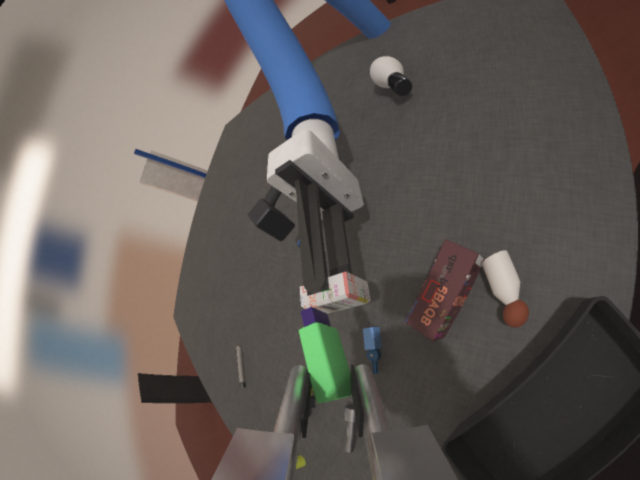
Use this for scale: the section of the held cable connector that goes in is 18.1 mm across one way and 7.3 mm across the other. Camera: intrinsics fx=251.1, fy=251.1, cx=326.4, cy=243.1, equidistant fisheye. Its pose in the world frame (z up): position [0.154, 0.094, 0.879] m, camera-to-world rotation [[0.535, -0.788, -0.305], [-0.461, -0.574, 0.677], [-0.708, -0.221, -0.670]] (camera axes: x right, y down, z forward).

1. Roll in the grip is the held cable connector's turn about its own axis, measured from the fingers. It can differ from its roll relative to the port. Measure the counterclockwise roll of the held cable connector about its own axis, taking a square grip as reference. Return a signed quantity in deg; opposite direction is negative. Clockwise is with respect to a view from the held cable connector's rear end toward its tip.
29
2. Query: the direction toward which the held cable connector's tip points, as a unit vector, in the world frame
[0.29, 0.96, -0.05]
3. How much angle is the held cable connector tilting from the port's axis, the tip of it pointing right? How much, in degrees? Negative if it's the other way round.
-9
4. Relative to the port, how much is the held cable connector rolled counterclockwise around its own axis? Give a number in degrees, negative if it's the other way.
-7
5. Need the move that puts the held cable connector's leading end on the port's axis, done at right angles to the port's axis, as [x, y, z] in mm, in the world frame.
[-12.6, 5.8, -29.0]
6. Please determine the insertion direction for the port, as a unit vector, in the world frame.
[0.49, 0.87, -0.04]
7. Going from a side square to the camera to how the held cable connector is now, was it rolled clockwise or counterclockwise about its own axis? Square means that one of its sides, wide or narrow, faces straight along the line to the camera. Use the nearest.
counterclockwise
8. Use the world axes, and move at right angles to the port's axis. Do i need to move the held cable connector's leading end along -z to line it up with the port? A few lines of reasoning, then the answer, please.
Move right ≈ 10.8 mm, along [0.60, -0.38, -0.71]
Move farther from the camera ≈ 30.2 mm, along [-0.63, 0.32, -0.70]
z: 10.8 × -0.71 + 30.2 × -0.7 = -28.8 mm
Answer: yes
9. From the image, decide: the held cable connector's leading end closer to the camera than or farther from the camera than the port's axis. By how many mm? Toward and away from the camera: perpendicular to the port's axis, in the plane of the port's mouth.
Hard to tell from this view: probably between 39.0 mm closer and 26.0 mm closer. I'd look again from closer, or from another side.
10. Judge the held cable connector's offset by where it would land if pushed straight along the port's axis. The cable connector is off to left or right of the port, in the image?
Left
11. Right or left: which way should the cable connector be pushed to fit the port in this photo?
It should be pushed to the right.
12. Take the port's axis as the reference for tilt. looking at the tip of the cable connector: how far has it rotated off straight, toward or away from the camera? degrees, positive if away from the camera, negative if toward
+9°
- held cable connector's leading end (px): (314, 312)
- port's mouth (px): (331, 307)
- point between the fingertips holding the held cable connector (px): (331, 375)
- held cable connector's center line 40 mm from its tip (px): (333, 381)
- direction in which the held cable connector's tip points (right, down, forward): [-0.25, -0.77, 0.59]
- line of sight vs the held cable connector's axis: 68°
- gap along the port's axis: 9.1 mm
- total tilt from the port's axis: 13°
